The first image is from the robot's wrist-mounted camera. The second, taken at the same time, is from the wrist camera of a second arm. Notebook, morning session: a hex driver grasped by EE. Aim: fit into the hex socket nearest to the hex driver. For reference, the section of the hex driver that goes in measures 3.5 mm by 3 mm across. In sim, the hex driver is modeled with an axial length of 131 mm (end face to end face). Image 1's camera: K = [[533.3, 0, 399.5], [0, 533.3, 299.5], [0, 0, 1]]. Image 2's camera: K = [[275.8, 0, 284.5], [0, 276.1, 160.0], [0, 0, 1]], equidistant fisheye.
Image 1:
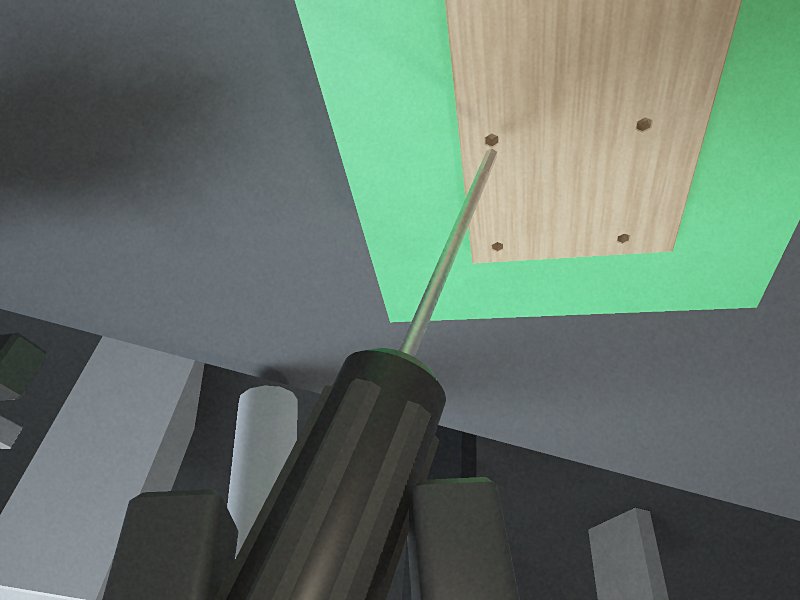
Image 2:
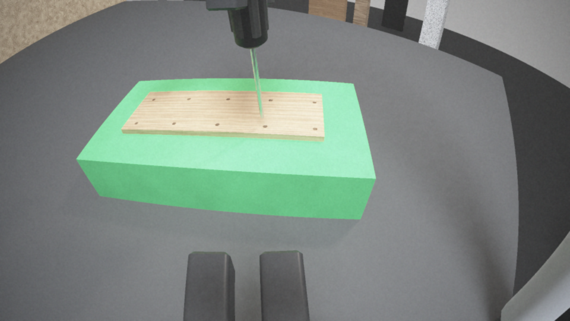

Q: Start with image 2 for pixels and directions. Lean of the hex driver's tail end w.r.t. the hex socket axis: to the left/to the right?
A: left
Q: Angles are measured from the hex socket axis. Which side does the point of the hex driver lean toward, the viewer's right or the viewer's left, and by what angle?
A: The viewer's right, 3°
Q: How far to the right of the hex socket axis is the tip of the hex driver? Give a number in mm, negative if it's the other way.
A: -2.0
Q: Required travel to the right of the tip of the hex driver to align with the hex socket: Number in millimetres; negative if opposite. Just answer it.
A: 2.0
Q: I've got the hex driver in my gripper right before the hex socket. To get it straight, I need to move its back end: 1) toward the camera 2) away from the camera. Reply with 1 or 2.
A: 2
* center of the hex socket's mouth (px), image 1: (491, 140)
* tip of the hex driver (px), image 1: (491, 153)
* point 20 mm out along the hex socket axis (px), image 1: (493, 181)
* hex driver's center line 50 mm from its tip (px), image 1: (438, 278)
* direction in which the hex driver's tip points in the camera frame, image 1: [0.34, -0.73, 0.60]
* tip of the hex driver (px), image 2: (262, 117)
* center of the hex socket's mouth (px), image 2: (265, 126)
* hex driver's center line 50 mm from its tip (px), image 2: (255, 72)
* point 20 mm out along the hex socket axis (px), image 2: (264, 106)
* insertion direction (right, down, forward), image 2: [-0.01, 0.71, 0.70]
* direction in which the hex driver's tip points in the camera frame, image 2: [0.03, 0.51, 0.86]
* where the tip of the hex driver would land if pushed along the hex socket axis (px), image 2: (262, 126)
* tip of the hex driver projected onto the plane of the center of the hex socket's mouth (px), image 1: (491, 134)
